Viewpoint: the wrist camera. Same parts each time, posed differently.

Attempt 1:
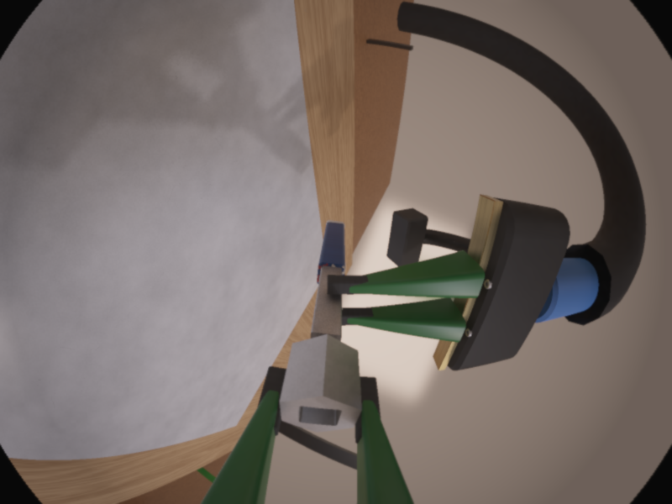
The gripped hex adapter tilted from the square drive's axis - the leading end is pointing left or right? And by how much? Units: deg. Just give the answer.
0°
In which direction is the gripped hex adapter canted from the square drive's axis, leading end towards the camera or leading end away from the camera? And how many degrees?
0°
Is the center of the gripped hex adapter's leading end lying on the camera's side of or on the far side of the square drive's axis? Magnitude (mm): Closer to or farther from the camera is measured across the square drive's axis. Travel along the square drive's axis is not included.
0 mm
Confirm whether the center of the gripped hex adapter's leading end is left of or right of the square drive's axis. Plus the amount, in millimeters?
0 mm
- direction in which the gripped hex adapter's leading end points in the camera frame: [0.02, -0.42, 0.91]

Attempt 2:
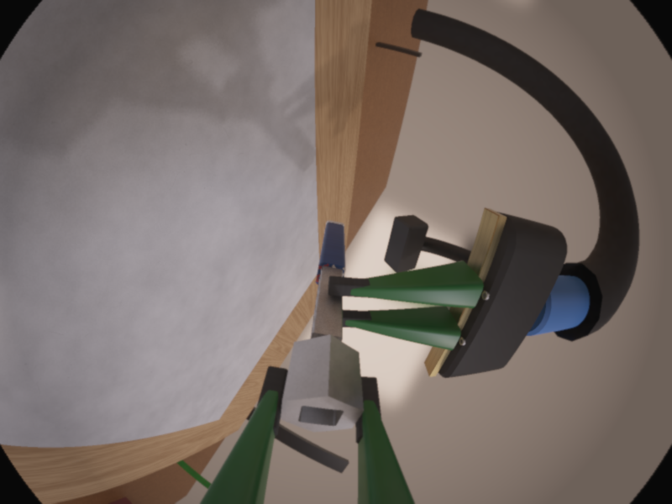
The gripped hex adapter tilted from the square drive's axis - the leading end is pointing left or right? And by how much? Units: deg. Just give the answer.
0°
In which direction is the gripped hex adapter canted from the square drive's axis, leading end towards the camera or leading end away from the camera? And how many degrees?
0°
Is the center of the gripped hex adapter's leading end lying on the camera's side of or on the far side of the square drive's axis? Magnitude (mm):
0 mm
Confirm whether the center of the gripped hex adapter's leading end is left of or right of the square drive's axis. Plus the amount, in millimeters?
0 mm
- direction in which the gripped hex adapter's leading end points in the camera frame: [0.01, -0.42, 0.91]

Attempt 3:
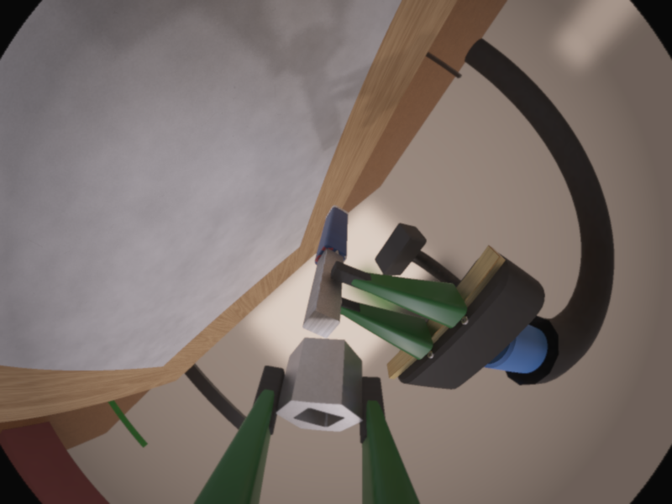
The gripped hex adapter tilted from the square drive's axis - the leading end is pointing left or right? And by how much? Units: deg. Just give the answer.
0°
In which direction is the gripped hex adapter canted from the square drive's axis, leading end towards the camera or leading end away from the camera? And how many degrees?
towards, 1°
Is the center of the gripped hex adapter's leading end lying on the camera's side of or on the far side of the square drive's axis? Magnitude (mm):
far side, 2 mm
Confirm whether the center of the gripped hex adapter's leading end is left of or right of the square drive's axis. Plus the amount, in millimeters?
right, 4 mm
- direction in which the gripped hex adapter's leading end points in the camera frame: [0.06, -0.47, 0.88]

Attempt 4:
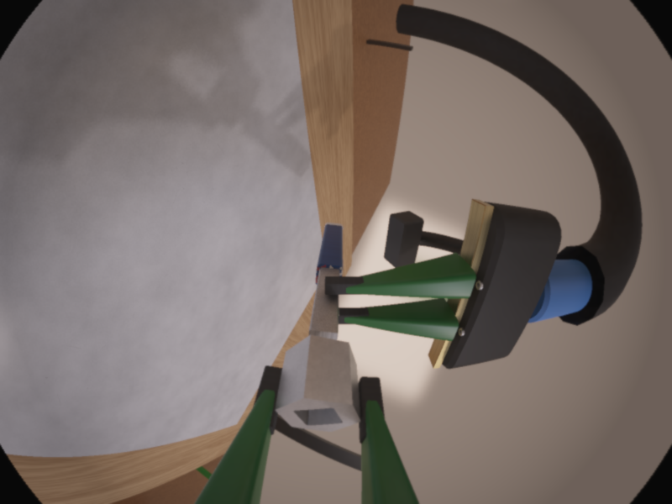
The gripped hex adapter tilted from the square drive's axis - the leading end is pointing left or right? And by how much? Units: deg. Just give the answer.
left, 2°
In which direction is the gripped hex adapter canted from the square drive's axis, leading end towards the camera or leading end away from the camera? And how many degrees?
towards, 2°
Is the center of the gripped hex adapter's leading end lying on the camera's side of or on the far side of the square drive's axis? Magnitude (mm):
camera's side, 4 mm
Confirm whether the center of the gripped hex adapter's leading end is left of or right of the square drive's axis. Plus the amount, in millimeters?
0 mm
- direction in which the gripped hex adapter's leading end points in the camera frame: [0.00, -0.45, 0.89]
